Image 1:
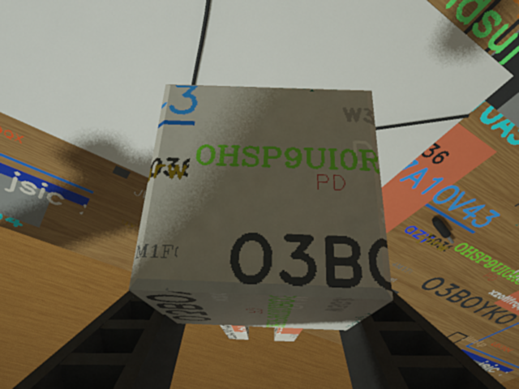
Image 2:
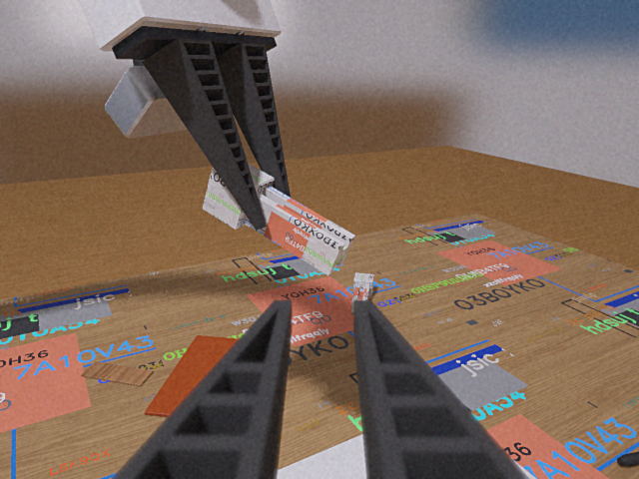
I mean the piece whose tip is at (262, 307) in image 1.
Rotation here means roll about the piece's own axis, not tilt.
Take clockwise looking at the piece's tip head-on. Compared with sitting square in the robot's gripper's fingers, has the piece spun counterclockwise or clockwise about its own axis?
Counterclockwise
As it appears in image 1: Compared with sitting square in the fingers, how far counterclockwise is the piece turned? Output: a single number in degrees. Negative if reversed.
-2
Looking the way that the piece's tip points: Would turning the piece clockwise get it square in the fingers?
No
